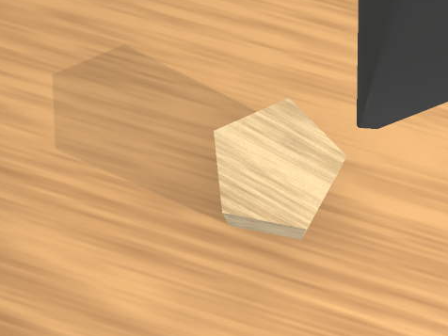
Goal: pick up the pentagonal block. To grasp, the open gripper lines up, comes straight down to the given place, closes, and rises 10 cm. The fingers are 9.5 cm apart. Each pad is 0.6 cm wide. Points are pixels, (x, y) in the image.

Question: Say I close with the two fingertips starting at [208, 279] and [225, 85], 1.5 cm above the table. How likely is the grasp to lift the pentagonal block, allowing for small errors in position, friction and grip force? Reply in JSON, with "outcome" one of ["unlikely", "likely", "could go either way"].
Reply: {"outcome": "could go either way"}
